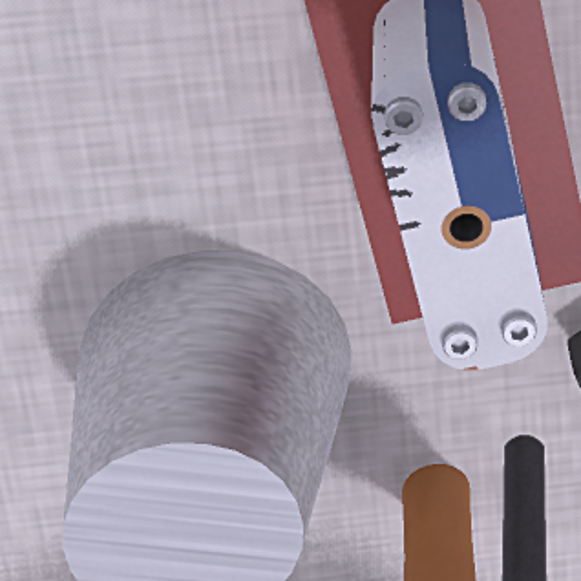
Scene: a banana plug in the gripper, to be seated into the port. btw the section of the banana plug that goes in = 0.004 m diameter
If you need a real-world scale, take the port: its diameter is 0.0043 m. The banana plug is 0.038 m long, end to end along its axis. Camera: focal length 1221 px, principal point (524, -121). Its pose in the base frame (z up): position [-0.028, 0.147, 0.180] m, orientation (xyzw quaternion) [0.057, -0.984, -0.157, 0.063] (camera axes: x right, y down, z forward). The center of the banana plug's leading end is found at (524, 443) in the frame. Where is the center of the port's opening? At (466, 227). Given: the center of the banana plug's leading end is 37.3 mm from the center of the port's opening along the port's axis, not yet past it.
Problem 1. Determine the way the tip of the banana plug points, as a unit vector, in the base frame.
[-0.08, -0.18, -0.98]

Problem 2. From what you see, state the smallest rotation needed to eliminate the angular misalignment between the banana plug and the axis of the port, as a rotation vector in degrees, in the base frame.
[10, -5, 0]

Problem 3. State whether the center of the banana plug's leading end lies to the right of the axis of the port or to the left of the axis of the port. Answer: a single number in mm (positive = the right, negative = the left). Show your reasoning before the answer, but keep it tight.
Tip at (524, 443), port at (466, 227)
Gap along the axis ≈ 37.3 mm
Pushed straight in, it lands at (493, 224)
Its miss has a component of 27.4 px to the right
Scale that way ≈ 7.86 px/mm
Offset = 27.4 / 7.86 = 3.5 mm
=> +3.5

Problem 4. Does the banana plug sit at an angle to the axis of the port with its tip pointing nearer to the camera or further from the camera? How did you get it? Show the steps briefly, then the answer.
Tip at (524, 443)
10 mm back along its center line: (524, 539)
If it were straight, that would be at (535, 526)
The difference has a component of 12.9 px further from the camera
At about 8.43 px/mm, that's 12.9 / 8.43 = 1.5 mm
Its tail end leans asin(1.5 / 10) = 9° that way, so its tip points nearer to the camera
=> Nearer

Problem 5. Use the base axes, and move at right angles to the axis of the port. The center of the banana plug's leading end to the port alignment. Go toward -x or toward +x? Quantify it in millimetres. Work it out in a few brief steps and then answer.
Move to the right ≈ -3.5 mm, along [-0.97, -0.22, 0.00]
Move further from the camera ≈ -0.1 mm, along [-0.22, 0.97, 0.00]
x: -3.5 × -0.97 + -0.1 × -0.22 = 3.4 mm
=> 3.4 mm +x

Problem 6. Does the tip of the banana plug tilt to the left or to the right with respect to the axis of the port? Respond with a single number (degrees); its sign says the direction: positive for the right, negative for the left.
+7

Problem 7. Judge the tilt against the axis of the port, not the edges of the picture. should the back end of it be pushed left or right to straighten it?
right
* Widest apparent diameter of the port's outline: 34 px
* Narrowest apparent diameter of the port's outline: 29 px
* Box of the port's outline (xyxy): [449, 213, 483, 242]
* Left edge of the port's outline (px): (449, 230)
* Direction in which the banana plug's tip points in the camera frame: [0.00, -0.47, 0.88]
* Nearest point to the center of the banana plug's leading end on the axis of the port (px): (489, 448)
